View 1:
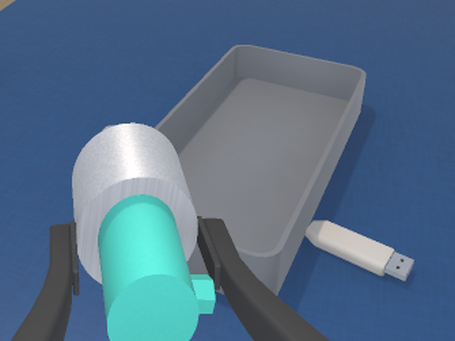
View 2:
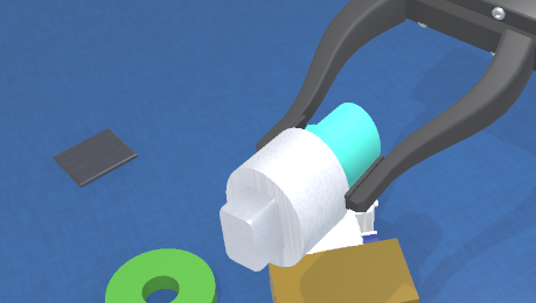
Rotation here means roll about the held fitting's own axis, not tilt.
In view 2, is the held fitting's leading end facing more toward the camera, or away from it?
toward
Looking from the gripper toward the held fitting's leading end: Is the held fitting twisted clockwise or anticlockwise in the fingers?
clockwise
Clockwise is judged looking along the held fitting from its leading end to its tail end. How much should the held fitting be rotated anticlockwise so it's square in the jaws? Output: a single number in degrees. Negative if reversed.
-6
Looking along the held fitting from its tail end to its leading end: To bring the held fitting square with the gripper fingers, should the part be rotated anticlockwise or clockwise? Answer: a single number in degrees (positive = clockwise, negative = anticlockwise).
-6
